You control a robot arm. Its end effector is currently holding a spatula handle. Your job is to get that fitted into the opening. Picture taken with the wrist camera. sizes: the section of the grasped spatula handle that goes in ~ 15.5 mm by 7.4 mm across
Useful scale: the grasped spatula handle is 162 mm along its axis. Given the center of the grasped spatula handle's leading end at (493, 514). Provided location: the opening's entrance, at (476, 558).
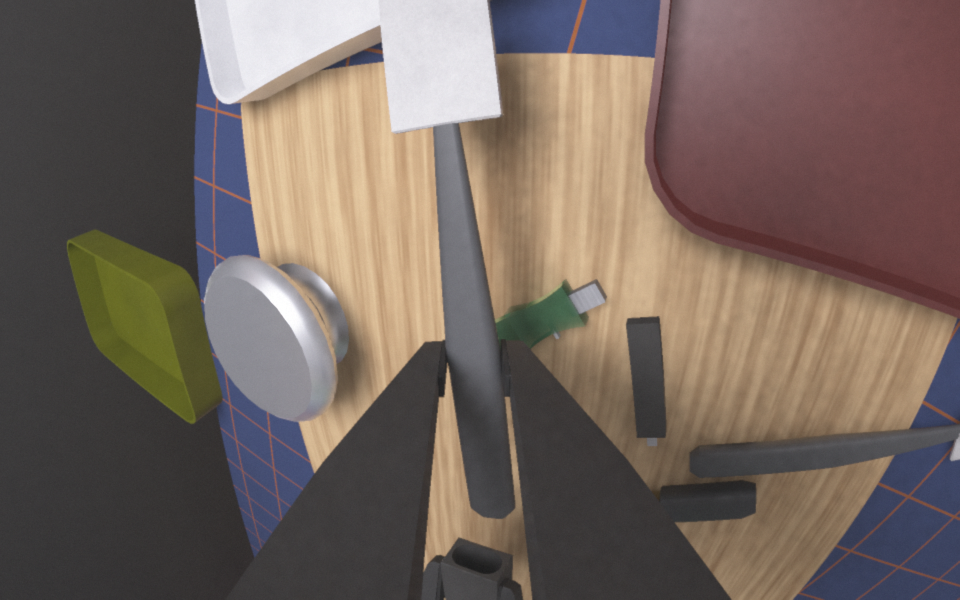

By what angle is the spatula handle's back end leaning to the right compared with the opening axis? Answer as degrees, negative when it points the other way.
-5
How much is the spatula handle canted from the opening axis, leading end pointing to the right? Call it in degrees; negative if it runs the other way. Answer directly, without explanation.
5
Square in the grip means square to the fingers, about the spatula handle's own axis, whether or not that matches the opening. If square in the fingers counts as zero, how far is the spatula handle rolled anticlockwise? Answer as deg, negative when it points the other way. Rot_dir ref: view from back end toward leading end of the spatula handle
-18
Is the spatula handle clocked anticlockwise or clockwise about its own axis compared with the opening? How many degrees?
9° anticlockwise
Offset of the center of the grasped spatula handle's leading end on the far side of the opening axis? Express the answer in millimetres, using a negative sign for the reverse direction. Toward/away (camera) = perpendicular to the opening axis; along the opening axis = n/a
-0.2
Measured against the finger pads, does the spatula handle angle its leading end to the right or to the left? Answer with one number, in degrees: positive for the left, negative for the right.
-6
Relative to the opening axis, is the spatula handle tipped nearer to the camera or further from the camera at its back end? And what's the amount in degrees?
5° further
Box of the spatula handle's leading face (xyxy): [480, 509, 507, 519]
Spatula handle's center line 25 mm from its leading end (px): (486, 455)
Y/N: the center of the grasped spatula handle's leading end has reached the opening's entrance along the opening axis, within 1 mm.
No
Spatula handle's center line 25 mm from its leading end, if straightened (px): (493, 458)
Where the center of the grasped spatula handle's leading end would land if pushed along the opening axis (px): (494, 558)
